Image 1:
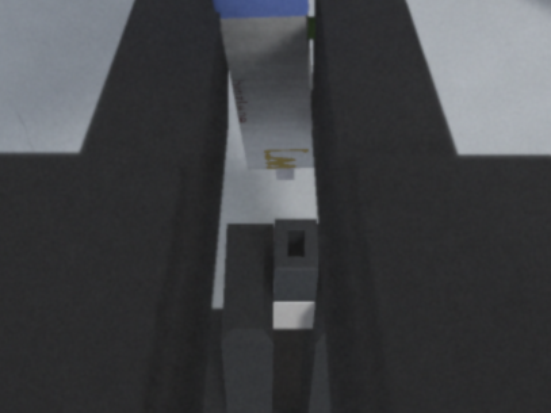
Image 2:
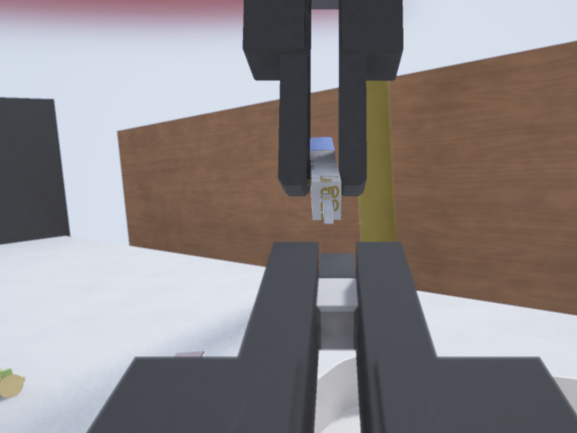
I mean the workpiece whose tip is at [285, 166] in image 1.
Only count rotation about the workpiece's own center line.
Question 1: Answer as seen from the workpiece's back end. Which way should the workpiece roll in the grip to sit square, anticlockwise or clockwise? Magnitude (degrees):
clockwise, 0.2 degrees
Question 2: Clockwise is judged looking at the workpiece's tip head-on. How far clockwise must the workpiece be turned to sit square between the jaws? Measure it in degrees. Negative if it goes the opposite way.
-0.2
